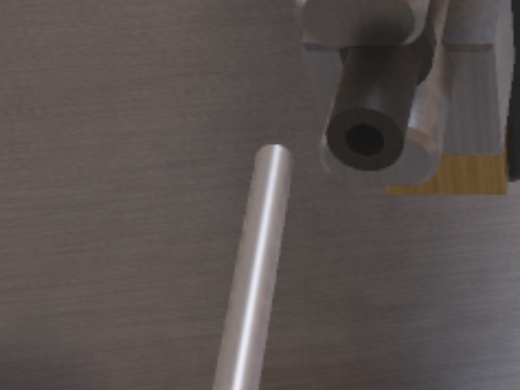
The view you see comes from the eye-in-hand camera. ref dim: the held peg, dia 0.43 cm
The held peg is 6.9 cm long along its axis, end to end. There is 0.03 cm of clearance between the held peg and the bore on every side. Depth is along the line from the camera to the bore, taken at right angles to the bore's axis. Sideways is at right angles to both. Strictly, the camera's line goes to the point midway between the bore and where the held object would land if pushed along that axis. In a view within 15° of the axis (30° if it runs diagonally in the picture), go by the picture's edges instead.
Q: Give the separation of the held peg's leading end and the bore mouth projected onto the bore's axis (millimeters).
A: 11.3
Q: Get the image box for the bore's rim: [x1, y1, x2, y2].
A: [345, 124, 384, 155]
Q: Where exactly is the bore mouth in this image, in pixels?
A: (364, 139)
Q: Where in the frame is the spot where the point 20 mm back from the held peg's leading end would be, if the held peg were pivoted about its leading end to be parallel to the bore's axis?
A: (240, 267)
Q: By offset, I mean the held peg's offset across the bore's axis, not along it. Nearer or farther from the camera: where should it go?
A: farther
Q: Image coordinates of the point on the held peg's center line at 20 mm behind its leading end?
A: (256, 267)
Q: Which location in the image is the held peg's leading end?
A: (274, 159)
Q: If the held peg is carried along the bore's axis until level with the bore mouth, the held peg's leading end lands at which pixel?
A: (291, 106)
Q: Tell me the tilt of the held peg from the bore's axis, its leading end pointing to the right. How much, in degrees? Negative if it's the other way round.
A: -5
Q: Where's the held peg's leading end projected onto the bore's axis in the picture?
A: (351, 193)
